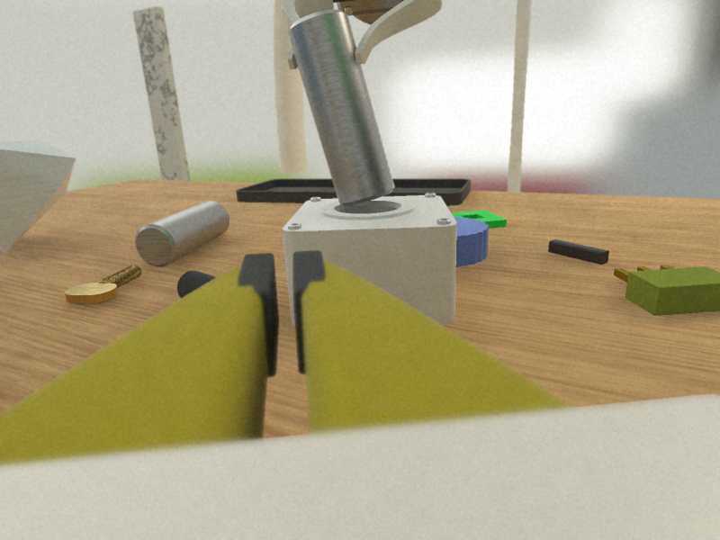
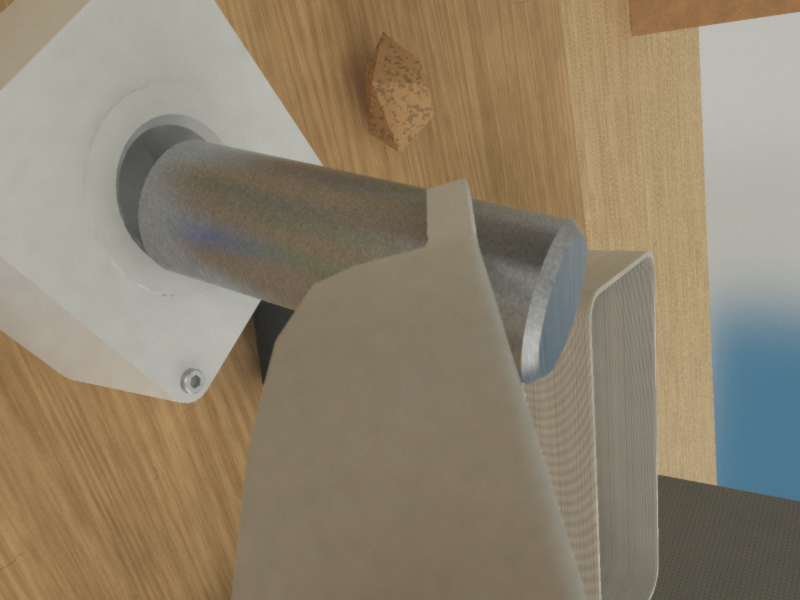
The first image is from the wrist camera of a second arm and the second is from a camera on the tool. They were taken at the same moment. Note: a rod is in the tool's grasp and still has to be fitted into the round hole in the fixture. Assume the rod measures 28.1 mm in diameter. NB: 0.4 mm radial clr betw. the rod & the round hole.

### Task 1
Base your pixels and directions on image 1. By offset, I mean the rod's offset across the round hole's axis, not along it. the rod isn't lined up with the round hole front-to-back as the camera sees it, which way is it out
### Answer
back, away from the camera
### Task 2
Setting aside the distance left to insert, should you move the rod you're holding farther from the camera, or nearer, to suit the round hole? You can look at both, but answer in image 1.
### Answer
Nearer
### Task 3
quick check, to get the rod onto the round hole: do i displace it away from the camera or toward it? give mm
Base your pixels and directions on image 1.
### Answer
toward the camera, 4.1 mm
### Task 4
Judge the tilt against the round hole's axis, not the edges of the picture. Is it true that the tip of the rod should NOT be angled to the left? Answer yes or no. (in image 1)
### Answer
no
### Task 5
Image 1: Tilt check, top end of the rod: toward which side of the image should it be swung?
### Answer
Right
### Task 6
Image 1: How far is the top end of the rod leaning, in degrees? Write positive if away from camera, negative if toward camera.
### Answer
+4.3°
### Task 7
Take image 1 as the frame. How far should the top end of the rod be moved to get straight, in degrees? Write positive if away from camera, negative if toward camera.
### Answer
-4.3°
